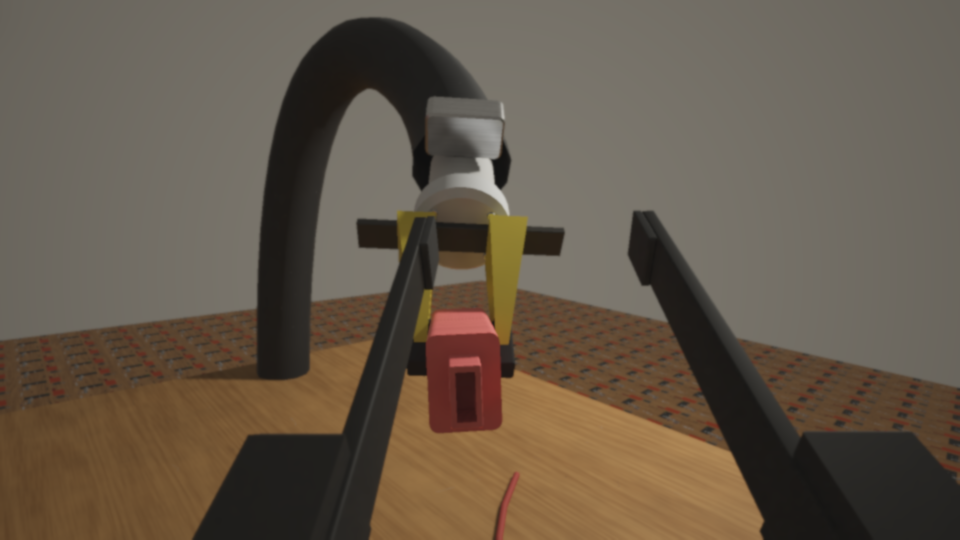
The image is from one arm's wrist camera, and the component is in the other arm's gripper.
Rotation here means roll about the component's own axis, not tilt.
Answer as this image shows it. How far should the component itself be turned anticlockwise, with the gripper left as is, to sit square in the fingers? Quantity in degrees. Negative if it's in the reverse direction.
-5
